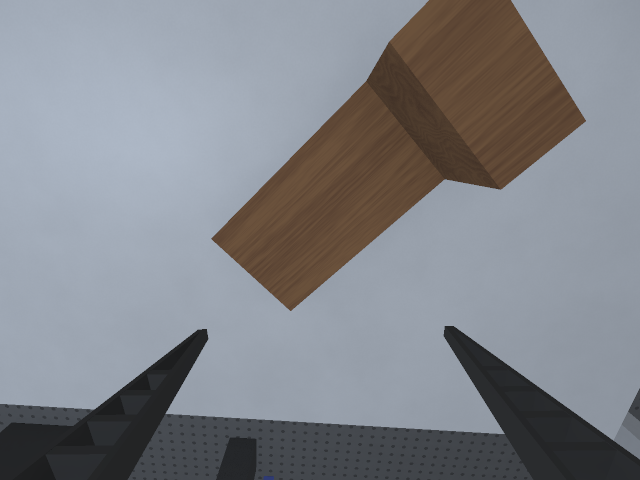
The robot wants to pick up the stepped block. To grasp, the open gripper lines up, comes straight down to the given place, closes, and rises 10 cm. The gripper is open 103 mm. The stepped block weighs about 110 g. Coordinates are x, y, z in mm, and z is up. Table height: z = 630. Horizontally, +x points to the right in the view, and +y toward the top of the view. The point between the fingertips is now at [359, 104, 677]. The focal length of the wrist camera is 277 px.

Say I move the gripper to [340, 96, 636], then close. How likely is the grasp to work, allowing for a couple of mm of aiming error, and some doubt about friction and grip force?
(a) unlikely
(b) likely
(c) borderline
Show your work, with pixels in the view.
Open fingertips: [204, 301] and [379, 298]
Their height above the table: 6 mm
Way in: clear.
The fingers overlap it by 6 mm from their tips.
They only catch its edge, so the first finger pushes it aside.
Answer: a

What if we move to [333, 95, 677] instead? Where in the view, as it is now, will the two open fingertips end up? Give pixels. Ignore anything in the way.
[151, 350] and [382, 347]

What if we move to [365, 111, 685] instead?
[214, 329] and [470, 325]
